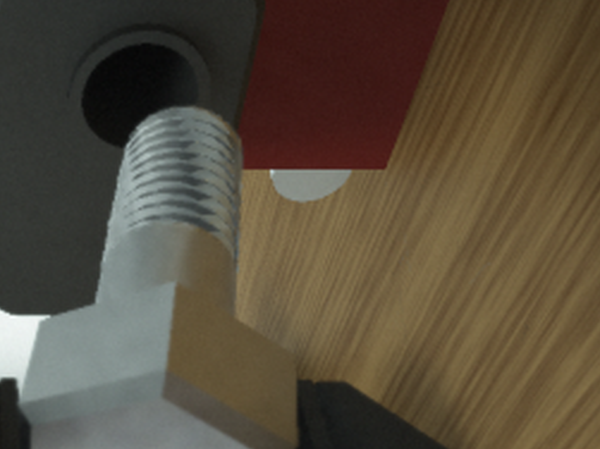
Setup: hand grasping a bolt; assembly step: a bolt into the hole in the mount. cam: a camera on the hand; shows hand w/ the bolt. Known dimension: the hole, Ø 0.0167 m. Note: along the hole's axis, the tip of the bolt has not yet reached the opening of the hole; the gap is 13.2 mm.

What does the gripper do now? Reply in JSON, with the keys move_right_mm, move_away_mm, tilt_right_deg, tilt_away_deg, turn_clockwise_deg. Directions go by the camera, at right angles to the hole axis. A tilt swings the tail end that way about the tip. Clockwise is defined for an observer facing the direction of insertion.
{"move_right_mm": -4.2, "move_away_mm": -2.3, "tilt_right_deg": 10, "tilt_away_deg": 4, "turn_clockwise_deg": 0}
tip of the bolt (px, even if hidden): [182, 156]
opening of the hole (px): [139, 98]
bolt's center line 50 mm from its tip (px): [149, 431]
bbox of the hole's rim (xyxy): [81, 43, 198, 148]
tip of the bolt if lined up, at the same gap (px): [148, 150]
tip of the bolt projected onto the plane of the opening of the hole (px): [171, 104]
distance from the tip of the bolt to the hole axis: 4.8 mm
